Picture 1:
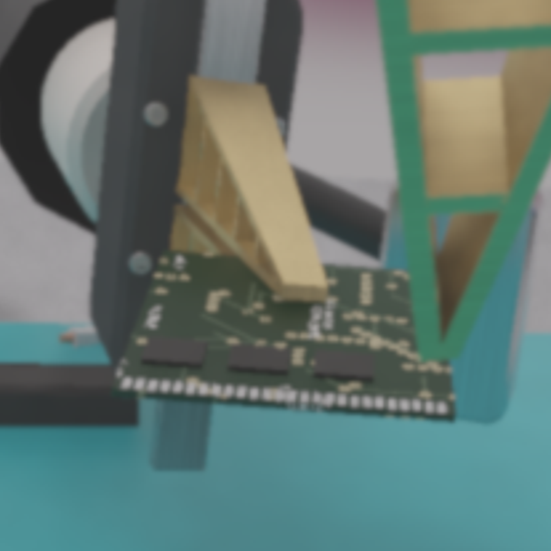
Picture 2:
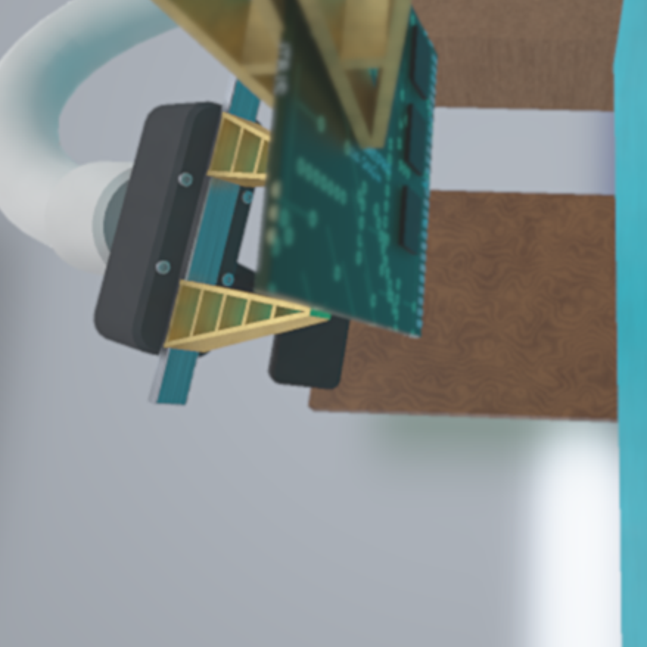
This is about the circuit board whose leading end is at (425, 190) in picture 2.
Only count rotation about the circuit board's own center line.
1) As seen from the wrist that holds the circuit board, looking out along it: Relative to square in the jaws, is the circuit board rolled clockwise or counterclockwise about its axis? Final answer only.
Clockwise
